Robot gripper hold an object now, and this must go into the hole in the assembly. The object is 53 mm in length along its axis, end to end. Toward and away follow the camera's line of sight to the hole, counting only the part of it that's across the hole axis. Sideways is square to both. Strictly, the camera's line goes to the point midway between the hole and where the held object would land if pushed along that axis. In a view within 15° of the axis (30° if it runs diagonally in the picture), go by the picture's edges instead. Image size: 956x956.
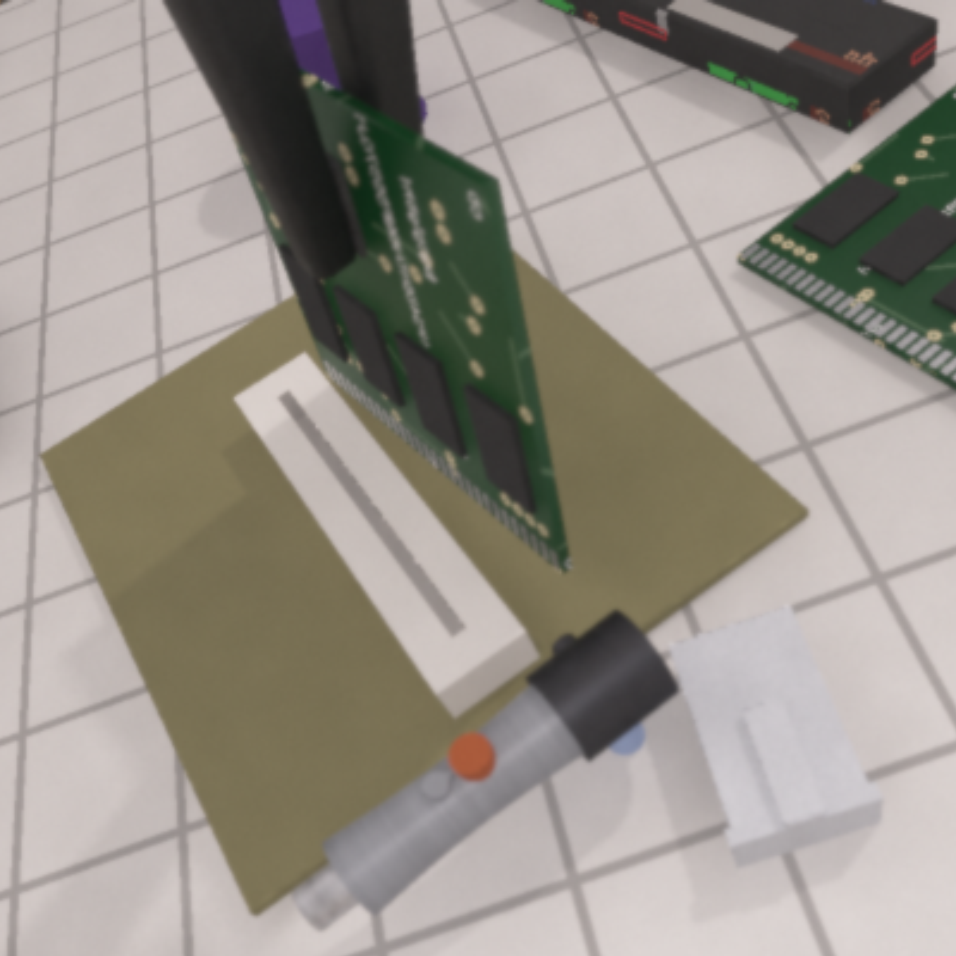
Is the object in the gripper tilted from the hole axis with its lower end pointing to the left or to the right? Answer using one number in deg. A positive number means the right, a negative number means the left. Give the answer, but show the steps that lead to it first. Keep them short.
Lower end at (437,462)
50 mm back along its center line: (327,113)
If it were straight, that would be at (267,149)
The difference has a component of 71.6 px to the right
At about 9.87 px/mm, that's 71.6 / 9.87 = 7.3 mm
Its upper end leans asin(7.3 / 50) = 8° that way, so its lower end points to the left
Answer: -8
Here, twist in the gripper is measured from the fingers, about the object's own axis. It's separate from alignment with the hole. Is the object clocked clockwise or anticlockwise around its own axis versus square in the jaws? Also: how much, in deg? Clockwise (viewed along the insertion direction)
0°
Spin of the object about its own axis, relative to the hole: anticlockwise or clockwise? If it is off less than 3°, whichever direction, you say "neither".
Anticlockwise
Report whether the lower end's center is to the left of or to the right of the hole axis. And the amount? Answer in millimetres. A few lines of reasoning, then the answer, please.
Lower end at (437,462), hole at (361,500)
Gap along the axis ≈ 1.6 mm
Pushed straight in, it lands at (441,469)
Its miss has a component of 83.8 px to the right
Scale that way ≈ 7.04 px/mm
Offset = 83.8 / 7.04 = 11.9 mm
Answer: 11.9 mm right
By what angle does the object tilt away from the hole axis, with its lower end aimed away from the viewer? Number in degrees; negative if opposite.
-2
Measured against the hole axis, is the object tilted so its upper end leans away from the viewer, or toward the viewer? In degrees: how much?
2° away
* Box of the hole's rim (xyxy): [277, 390, 465, 636]
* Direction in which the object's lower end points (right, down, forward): [0.11, 0.60, 0.79]
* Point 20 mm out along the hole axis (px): (297,406)
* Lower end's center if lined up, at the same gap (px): (357,493)
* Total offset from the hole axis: 12.2 mm
